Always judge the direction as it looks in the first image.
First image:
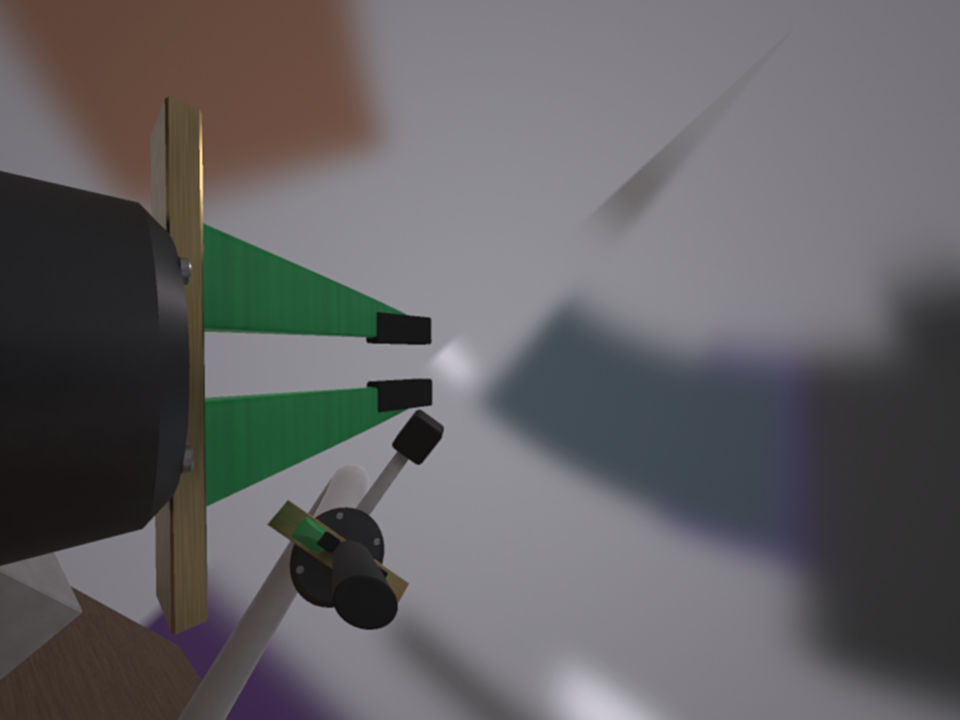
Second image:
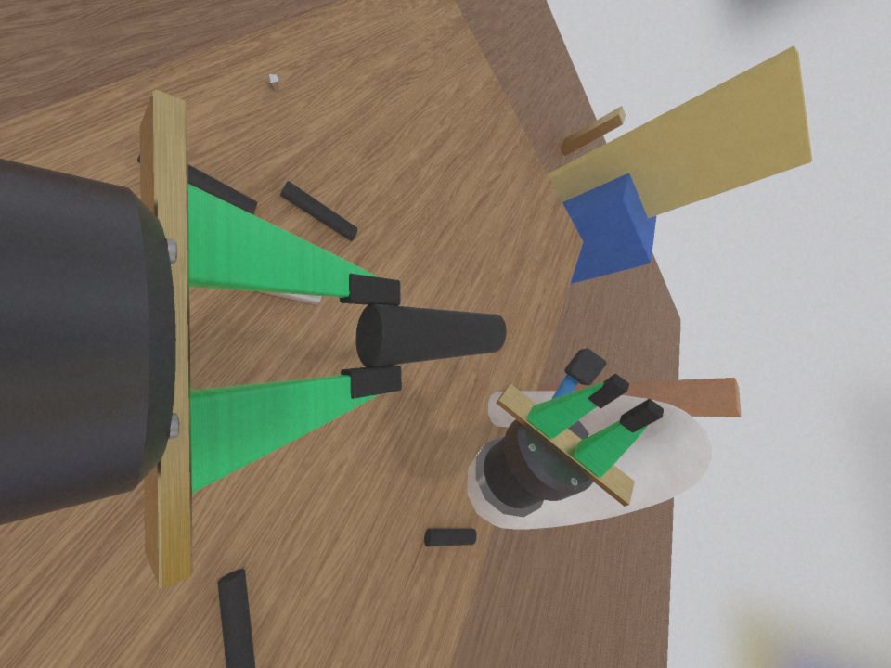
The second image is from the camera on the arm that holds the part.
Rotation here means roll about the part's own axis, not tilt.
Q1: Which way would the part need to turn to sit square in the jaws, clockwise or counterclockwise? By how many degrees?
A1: Clockwise, 9.0 degrees
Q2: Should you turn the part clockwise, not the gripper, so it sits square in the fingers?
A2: Yes
